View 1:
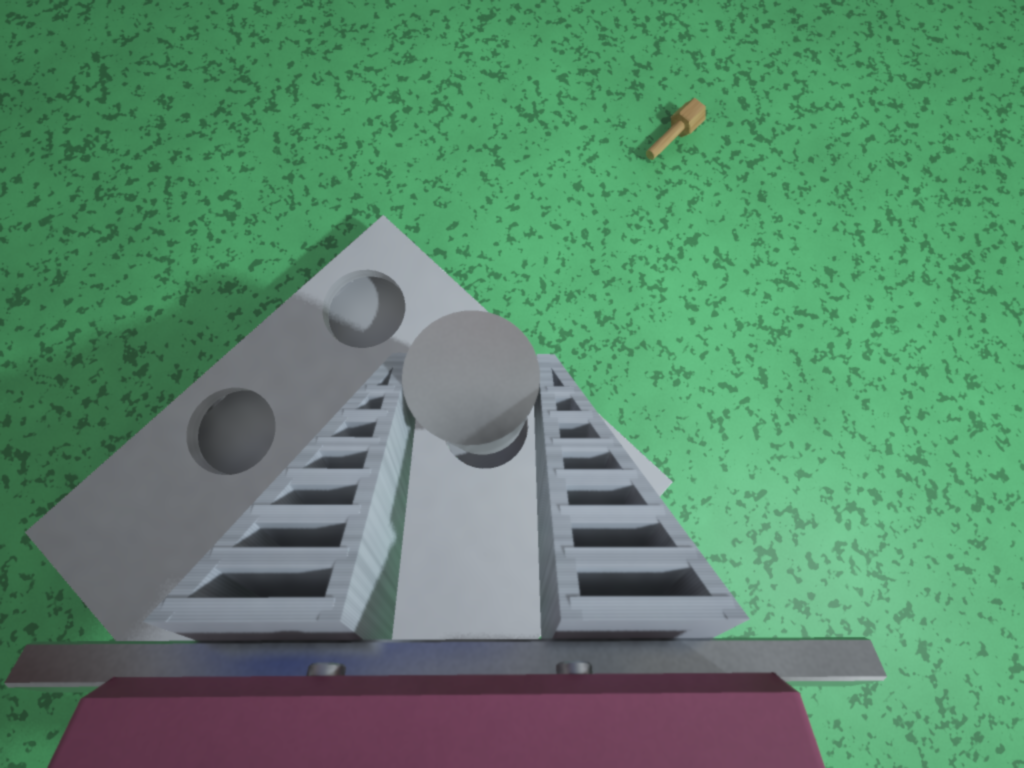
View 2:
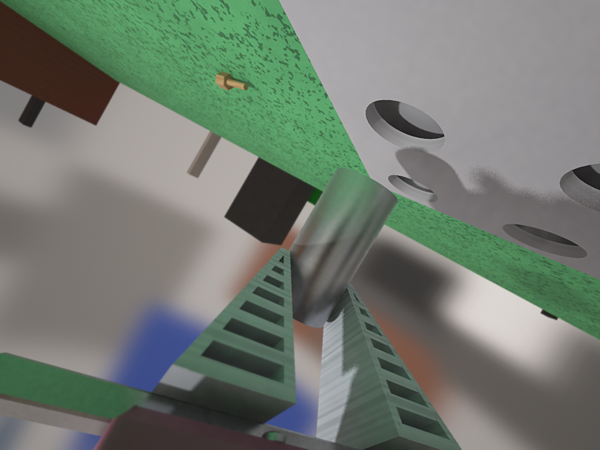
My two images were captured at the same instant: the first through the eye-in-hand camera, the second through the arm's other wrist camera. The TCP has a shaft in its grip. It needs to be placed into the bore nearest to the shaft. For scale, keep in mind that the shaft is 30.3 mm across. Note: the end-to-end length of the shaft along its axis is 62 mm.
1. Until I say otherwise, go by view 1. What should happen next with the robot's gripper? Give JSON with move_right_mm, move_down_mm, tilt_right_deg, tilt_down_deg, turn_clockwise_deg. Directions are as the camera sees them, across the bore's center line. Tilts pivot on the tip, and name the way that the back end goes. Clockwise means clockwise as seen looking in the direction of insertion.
{"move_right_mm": 0.0, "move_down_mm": 1.9, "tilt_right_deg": 0, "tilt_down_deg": 0, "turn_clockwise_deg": 0}
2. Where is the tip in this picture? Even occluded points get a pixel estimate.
(482, 411)
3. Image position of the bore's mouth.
(485, 425)
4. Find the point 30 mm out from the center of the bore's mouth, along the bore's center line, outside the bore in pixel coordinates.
(482, 416)
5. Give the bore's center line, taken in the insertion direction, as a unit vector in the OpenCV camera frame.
[-0.02, 0.19, 0.98]
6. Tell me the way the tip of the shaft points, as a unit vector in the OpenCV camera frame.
[-0.02, 0.19, 0.98]
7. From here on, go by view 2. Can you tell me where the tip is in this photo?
(366, 186)
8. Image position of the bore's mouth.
(402, 128)
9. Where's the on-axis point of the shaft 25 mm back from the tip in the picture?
(337, 234)
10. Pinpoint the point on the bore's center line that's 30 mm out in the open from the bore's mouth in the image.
(366, 188)
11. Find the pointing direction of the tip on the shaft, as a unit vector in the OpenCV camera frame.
[0.51, -0.86, -0.02]
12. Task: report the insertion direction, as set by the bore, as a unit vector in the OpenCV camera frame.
[0.51, -0.86, -0.03]
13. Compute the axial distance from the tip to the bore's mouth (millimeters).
28.7
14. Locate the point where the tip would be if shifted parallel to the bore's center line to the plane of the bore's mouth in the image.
(399, 129)
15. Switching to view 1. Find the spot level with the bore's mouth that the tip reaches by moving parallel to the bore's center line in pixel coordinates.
(485, 420)
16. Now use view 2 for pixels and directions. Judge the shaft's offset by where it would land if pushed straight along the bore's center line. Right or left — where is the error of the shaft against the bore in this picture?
Left
